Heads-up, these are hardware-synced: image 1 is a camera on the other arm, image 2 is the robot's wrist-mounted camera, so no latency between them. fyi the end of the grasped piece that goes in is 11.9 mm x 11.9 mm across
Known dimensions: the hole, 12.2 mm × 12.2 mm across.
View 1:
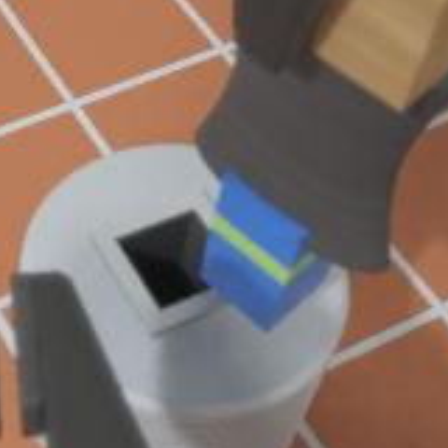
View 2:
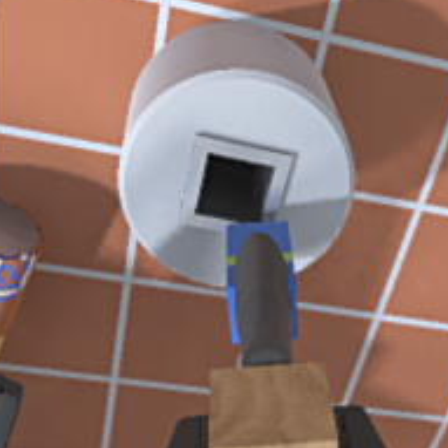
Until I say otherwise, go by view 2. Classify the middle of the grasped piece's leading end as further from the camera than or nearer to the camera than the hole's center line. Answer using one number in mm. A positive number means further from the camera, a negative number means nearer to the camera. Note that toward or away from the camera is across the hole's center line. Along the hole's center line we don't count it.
11.4
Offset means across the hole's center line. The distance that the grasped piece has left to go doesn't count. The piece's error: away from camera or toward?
Away from the camera.
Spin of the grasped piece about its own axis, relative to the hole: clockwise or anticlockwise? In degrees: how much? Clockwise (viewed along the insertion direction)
17° anticlockwise
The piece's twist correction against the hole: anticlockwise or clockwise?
The twist correction is clockwise.
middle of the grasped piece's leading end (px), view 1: (260, 285)
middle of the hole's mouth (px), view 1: (177, 257)
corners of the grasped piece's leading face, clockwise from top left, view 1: (206, 283), (255, 240), (313, 287), (264, 332)
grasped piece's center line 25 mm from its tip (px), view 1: (295, 173)
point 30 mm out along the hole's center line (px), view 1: (210, 115)
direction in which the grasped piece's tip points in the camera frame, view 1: [-0.01, 0.59, 0.81]
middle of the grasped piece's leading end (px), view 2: (258, 245)
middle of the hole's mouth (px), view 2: (234, 190)
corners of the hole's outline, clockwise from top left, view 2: (209, 154), (272, 168), (257, 224), (197, 212)
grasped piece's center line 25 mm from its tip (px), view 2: (263, 318)
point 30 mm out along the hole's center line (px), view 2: (241, 274)
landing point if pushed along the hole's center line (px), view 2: (257, 240)
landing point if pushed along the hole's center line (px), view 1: (257, 293)
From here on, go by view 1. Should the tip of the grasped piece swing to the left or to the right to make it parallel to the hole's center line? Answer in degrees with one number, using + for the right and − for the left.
-1
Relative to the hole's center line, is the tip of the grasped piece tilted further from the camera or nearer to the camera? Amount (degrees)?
1° further
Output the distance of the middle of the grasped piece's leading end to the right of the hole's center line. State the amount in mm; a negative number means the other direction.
11.8
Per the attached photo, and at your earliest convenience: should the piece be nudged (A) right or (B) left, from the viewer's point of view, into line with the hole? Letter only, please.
B
